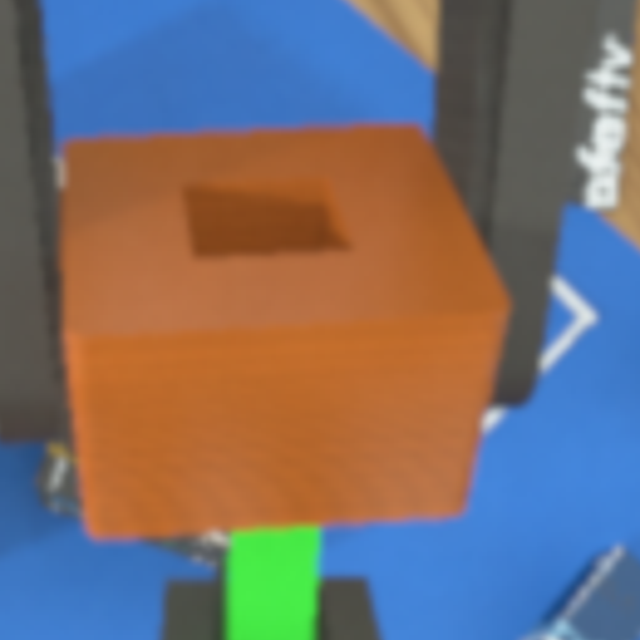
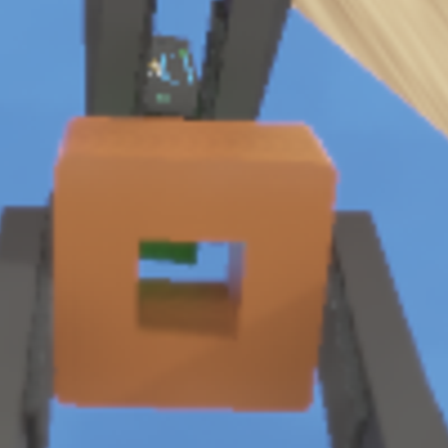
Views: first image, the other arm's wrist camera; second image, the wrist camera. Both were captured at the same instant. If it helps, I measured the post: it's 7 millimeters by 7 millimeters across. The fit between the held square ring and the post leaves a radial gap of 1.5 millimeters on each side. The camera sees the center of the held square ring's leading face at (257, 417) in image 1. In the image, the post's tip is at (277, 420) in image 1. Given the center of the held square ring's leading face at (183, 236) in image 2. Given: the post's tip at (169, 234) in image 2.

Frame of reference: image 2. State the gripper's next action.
Turn the held square ring 6° clockwise, as seen from its rear end. Shift the held square ring 0.0015 m to the left. Then push it straight on.
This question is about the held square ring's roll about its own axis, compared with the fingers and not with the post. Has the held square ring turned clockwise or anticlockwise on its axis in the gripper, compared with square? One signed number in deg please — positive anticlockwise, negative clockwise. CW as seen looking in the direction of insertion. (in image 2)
-1
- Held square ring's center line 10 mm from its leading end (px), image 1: (261, 294)
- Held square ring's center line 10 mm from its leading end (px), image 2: (187, 269)
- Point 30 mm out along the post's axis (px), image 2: (180, 358)
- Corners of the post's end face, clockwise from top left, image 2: (146, 206), (199, 213), (191, 262), (139, 255)
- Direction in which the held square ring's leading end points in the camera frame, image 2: [0.00, -0.40, 0.92]
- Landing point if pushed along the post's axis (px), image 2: (183, 235)
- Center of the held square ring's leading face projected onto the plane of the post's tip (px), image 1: (257, 421)
